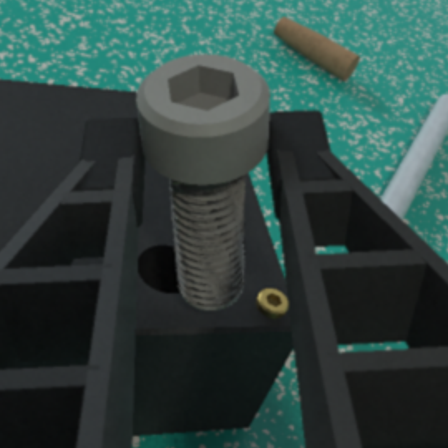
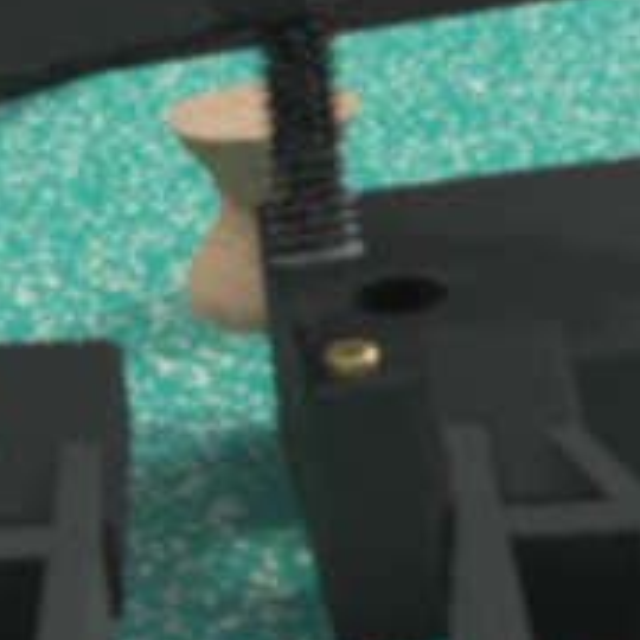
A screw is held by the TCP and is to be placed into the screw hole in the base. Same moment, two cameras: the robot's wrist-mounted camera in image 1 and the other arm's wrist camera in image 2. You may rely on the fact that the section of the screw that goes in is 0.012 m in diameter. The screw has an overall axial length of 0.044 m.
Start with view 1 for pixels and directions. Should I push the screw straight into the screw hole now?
No. Swing the screw's upper end 15 degrees to the right and 6 degrees further from the camera, pivoting on its tip. Move the screw 9 mm to the left and 8 mm further from the camera. Then guide it straight in.
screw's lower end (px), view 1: [211, 285]
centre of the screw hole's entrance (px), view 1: [168, 268]
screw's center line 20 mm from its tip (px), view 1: [208, 207]
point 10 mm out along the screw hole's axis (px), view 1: [179, 233]
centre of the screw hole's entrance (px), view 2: [399, 295]
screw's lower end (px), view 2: [316, 257]
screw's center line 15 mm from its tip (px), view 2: [304, 135]
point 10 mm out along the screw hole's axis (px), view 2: [394, 221]
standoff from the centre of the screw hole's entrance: 8 mm
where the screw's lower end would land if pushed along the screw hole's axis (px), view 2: [322, 319]
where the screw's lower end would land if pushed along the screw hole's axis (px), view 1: [200, 313]
